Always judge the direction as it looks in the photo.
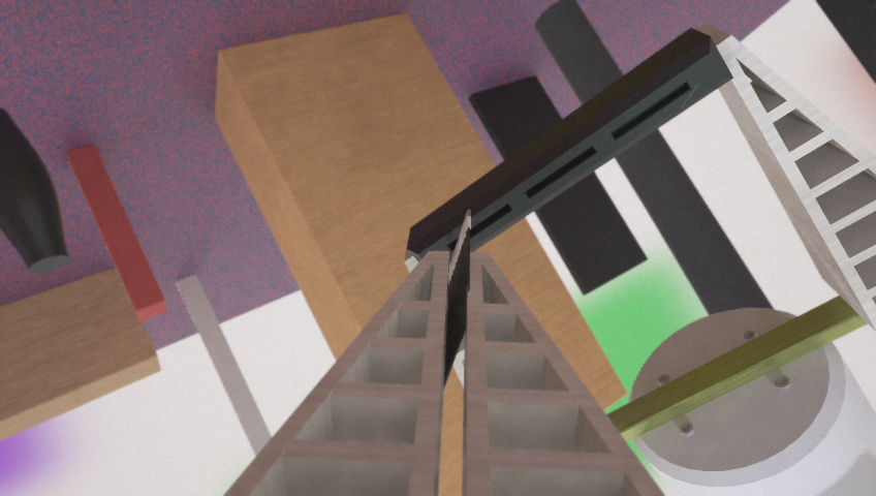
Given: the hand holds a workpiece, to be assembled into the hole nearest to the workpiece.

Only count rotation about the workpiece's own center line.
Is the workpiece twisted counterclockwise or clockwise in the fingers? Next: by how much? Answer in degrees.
Clockwise, 14 deg
